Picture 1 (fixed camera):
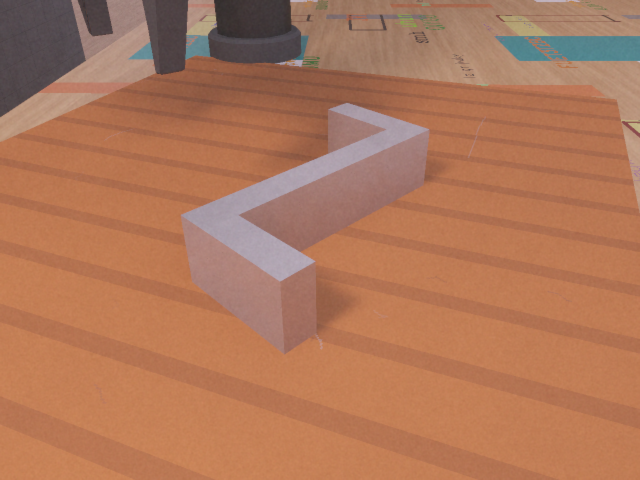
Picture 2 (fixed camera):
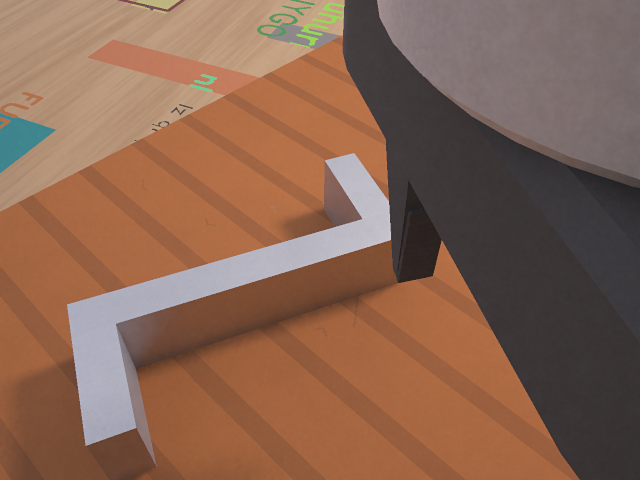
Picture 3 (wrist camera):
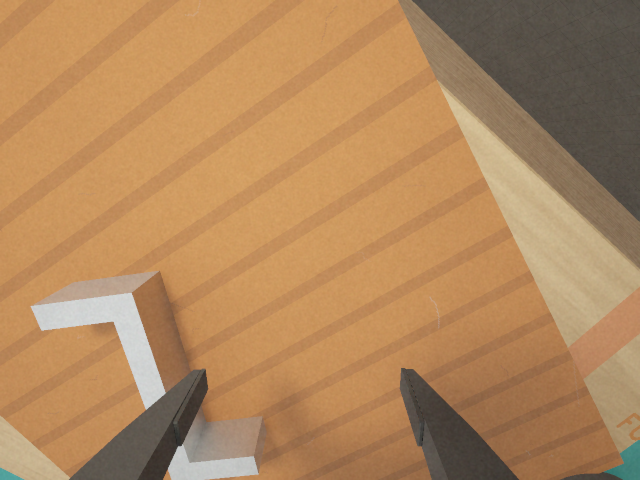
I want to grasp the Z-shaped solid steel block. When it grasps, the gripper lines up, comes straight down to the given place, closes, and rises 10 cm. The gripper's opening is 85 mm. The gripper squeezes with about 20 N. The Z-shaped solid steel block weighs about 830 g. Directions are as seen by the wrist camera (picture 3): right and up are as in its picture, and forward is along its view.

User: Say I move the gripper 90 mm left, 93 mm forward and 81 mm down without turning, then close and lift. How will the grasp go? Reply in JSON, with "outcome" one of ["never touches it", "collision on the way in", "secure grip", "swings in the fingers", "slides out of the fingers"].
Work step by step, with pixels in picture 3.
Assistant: Open fingertips: (127, 435) and (243, 435)
Their height above the table: 5 mm
Way in: a finger hits the Z-shaped solid steel block at (234, 476).
Answer: {"outcome": "collision on the way in"}

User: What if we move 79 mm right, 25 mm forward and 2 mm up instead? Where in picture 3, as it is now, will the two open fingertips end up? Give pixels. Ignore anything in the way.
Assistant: (375, 355) and (541, 354)

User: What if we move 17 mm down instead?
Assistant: (207, 417) and (400, 417)

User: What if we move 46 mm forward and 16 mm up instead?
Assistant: (234, 317) and (380, 316)
